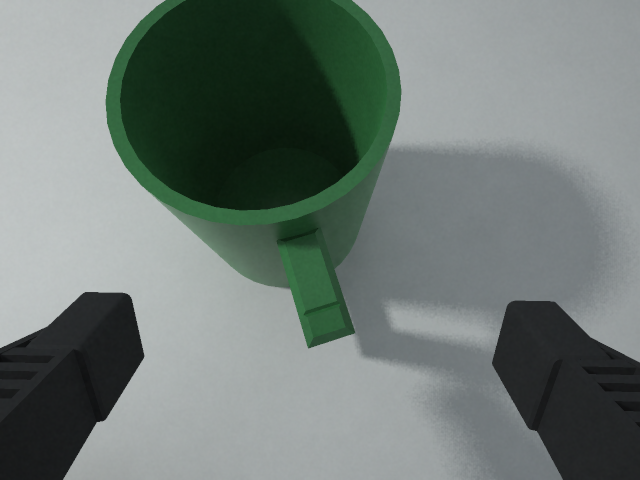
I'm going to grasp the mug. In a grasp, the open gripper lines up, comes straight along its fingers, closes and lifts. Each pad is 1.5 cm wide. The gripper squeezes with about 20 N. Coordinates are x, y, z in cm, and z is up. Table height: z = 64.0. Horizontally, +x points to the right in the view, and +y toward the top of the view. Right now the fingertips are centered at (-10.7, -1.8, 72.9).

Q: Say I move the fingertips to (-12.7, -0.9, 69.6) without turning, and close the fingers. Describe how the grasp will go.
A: It's held firmly, and lifts cleanly.
